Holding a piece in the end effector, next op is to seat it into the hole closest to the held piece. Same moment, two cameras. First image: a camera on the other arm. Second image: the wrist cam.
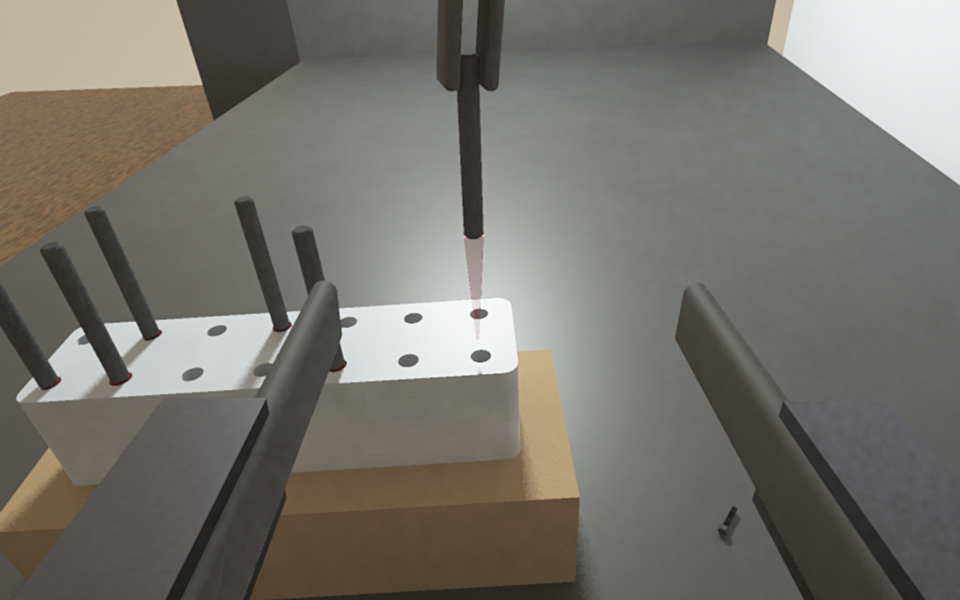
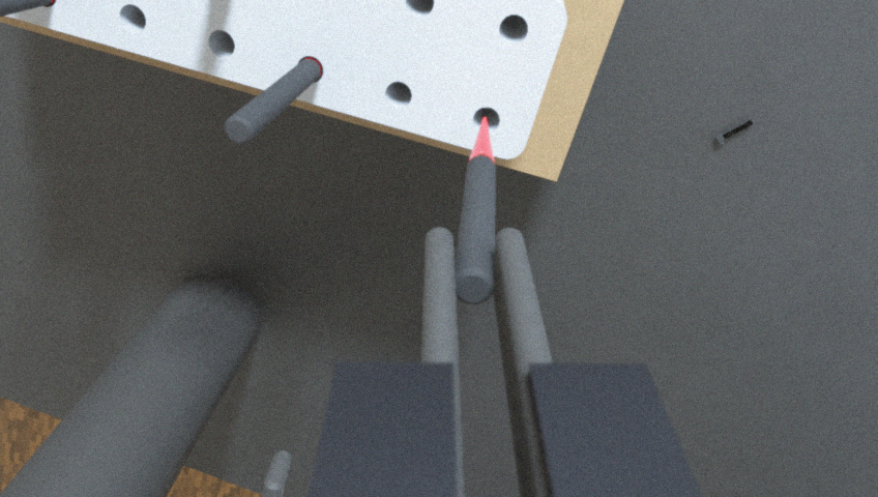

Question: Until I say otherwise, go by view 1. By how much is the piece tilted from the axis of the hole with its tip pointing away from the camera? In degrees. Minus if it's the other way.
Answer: -3
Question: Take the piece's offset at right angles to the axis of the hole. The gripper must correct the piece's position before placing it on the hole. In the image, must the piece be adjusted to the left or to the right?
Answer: To the right
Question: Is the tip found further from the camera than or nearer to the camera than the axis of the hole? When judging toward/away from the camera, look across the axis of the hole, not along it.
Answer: further
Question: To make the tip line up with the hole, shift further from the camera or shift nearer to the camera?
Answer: nearer
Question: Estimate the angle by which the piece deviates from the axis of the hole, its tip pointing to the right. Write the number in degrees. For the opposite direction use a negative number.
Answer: -2
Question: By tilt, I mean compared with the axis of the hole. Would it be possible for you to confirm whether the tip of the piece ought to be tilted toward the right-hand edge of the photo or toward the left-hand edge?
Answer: It ought to be tilted toward the right-hand edge.
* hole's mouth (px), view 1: (480, 356)
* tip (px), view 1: (477, 338)
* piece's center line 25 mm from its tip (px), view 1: (475, 288)
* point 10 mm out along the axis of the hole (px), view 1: (479, 337)
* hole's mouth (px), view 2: (486, 120)
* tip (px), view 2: (484, 119)
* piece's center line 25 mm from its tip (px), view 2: (483, 141)
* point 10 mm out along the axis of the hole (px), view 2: (484, 129)
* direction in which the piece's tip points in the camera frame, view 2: [0.08, -0.44, 0.89]
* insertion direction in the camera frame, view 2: [0.12, -0.47, 0.87]
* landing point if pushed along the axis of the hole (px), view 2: (486, 112)
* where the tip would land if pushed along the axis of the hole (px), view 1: (478, 352)
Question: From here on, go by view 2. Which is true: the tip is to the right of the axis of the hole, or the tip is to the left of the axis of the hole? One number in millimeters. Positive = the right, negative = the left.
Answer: -1
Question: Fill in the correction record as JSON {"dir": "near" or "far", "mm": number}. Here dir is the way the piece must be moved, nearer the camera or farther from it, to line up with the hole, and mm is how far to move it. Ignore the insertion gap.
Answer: {"dir": "far", "mm": 3}
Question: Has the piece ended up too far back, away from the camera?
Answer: No
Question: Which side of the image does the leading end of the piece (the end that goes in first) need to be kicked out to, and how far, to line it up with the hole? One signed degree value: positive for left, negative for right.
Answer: -2°
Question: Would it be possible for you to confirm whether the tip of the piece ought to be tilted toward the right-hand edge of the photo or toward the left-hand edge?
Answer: It ought to be tilted toward the right-hand edge.
